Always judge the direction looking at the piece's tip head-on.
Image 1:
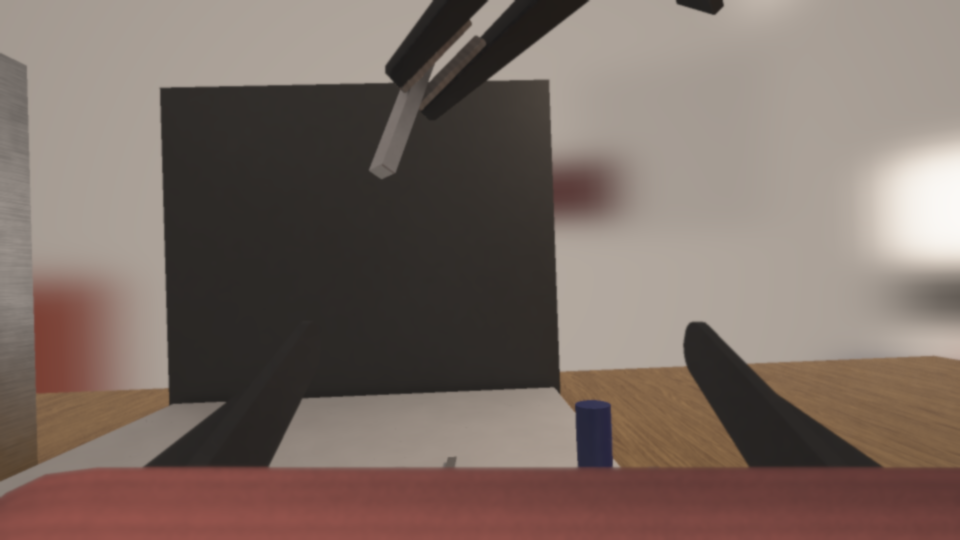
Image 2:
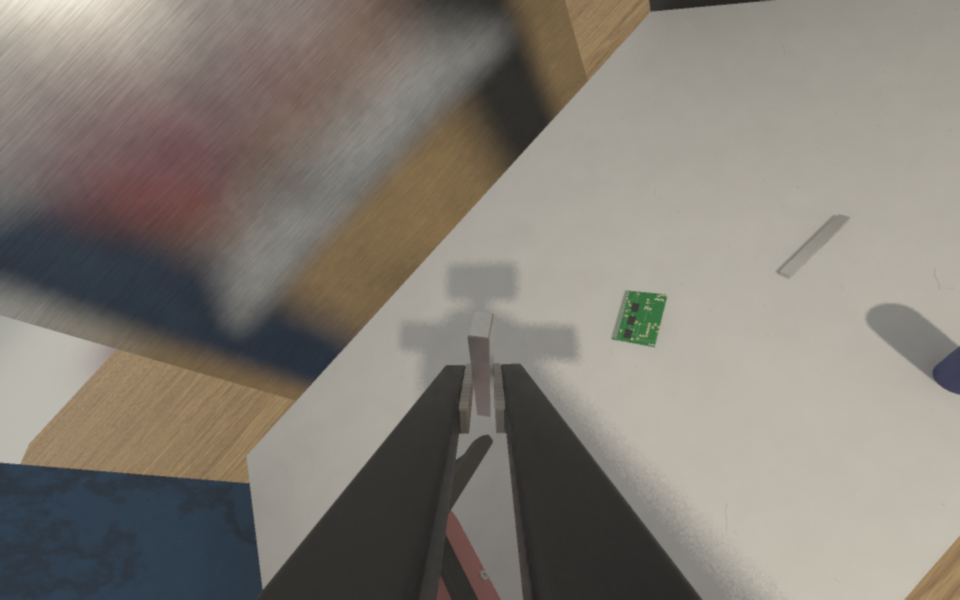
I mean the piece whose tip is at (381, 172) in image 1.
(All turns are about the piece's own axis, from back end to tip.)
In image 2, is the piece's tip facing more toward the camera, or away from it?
away

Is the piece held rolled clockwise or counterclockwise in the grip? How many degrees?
counterclockwise, 10°

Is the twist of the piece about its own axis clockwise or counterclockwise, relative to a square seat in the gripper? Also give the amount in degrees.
counterclockwise, 10°
